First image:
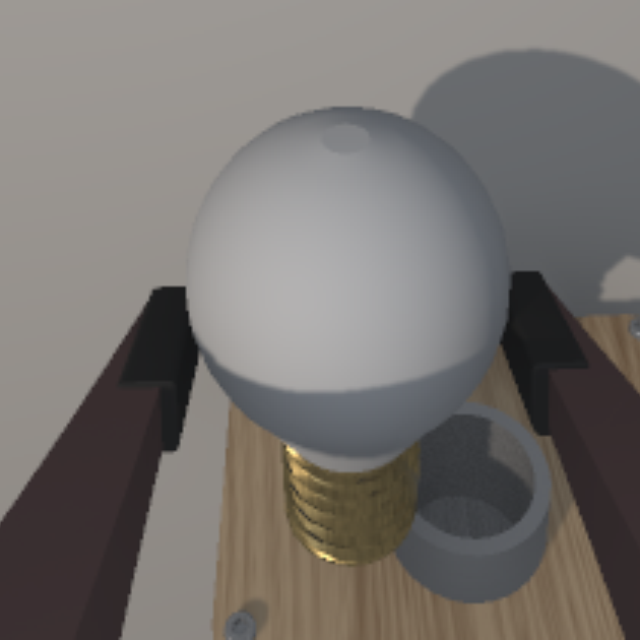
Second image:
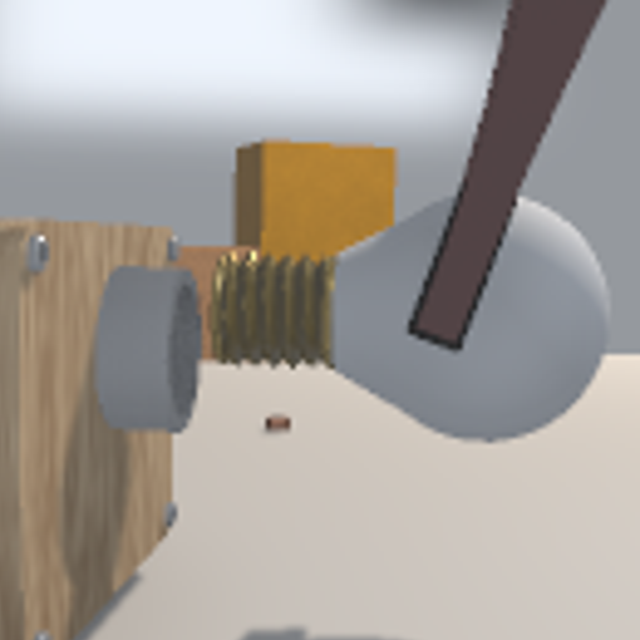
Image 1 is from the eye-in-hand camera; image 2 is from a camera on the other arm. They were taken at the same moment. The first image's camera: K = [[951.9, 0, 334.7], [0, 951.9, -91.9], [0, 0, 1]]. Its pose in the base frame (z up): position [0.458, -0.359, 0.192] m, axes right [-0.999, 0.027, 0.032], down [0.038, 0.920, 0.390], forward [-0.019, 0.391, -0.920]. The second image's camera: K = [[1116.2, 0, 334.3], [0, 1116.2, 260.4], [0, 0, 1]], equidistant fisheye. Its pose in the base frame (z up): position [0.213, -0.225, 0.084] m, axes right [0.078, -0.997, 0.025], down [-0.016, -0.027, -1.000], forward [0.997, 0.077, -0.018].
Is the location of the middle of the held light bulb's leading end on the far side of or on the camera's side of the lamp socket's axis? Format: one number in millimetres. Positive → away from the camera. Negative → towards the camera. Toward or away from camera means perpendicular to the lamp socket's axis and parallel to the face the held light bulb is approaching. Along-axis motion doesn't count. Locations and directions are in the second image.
23.0

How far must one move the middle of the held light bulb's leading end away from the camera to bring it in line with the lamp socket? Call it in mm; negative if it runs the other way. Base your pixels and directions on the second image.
-23.0
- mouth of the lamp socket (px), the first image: [467, 472]
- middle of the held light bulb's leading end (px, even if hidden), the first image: [351, 502]
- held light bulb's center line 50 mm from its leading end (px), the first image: [348, 306]
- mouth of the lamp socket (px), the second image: [184, 350]
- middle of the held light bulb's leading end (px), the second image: [220, 308]
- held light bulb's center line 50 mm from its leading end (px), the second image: [447, 315]
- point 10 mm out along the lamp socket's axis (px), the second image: [233, 352]
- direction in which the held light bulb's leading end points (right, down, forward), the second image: [-1.00, -0.03, 0.09]
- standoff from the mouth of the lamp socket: 2.8 mm
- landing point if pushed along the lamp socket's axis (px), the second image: [208, 308]
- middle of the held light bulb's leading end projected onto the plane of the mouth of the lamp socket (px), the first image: [351, 512]

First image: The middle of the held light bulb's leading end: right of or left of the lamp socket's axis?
left
